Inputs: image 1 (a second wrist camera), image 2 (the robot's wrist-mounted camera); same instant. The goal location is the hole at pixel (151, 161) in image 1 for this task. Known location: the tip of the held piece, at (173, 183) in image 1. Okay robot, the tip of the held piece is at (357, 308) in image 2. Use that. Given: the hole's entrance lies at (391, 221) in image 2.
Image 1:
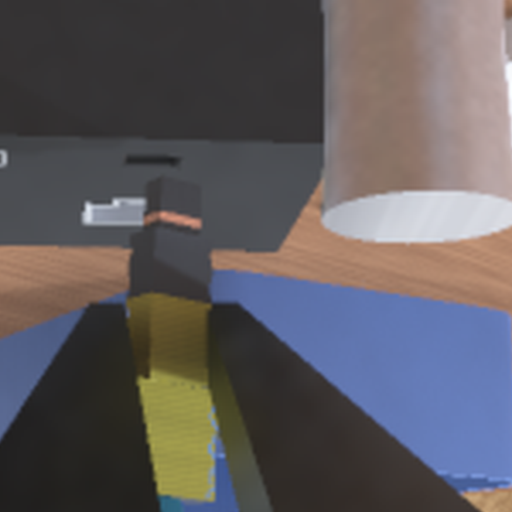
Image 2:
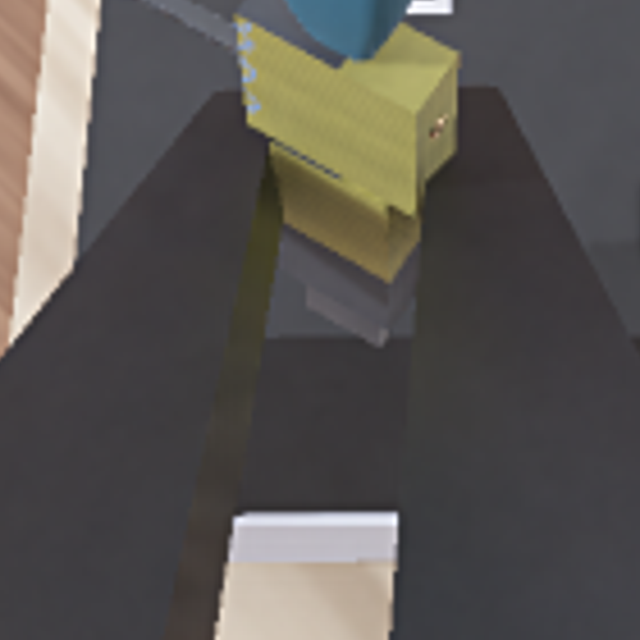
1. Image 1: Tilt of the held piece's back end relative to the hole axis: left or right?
Left

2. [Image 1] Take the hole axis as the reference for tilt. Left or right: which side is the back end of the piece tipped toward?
Left

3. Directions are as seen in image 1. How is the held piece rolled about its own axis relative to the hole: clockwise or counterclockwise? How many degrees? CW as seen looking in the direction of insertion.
Clockwise, 31°

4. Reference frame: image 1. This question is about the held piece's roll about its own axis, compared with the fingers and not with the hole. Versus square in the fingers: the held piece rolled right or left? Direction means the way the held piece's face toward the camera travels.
Right

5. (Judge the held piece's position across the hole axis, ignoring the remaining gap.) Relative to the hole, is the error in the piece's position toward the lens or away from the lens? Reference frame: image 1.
Toward the lens

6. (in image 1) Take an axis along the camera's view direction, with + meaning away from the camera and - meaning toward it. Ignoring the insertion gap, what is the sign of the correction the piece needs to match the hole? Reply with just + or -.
+

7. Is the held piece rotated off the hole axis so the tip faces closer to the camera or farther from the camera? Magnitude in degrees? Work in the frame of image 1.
Farther, 1°

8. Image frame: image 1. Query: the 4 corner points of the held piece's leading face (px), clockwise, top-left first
(145, 182), (162, 175), (201, 185), (184, 191)

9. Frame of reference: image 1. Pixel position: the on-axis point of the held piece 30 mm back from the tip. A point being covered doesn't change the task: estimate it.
(163, 464)

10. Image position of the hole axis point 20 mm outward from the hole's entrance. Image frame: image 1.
(150, 335)

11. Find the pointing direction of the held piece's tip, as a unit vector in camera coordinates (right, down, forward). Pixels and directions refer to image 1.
[0.06, -0.96, 0.28]

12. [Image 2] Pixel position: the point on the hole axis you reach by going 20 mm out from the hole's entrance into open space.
(379, 67)

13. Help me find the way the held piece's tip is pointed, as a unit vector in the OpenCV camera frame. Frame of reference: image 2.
[-0.05, 0.51, 0.86]

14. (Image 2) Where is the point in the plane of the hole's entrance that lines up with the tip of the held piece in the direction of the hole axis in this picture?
(360, 341)

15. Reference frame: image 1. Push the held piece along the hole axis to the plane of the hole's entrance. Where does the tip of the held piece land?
(173, 138)

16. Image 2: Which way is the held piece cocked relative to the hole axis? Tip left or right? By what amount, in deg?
Left, 2°

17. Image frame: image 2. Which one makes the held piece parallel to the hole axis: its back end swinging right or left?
Left
